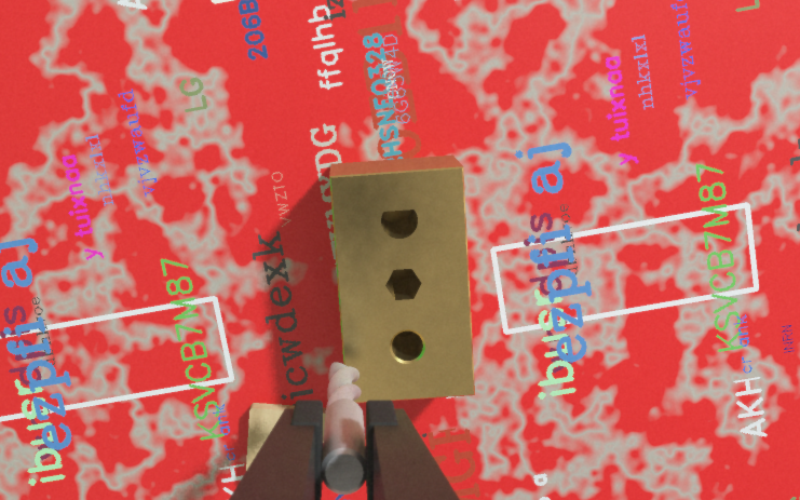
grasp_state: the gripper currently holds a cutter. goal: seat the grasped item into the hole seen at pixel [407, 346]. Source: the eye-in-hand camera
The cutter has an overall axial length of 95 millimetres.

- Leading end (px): [344, 372]
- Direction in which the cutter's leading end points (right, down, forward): [0.00, 0.00, 1.00]
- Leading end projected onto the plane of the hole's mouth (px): [344, 360]
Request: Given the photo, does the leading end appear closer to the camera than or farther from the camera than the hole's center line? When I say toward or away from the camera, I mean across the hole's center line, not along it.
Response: Farther
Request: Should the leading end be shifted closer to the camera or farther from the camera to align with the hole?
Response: Closer
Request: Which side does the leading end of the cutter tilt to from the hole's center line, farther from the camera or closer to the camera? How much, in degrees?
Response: 9 degrees farther
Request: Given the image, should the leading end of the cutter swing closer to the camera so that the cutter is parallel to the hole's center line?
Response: Yes
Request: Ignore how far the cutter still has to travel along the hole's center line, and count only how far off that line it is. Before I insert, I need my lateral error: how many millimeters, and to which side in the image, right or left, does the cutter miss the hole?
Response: 19.6 mm, left
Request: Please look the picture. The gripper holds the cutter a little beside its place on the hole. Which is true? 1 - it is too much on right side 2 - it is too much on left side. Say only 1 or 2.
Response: 2
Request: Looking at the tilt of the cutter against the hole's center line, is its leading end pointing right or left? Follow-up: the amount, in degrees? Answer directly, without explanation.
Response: 1 degree left
